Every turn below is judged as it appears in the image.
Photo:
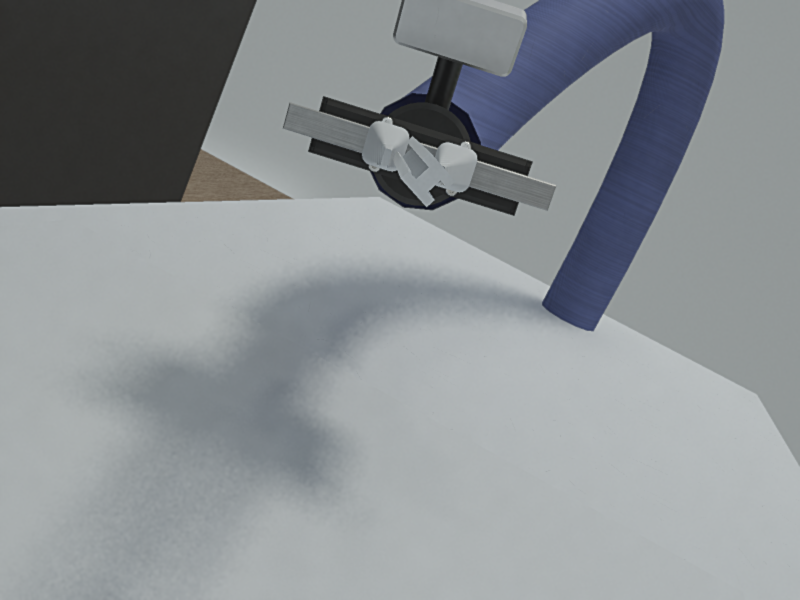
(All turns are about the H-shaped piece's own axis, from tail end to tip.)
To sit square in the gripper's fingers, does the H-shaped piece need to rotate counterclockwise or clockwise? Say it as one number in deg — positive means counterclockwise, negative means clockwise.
31
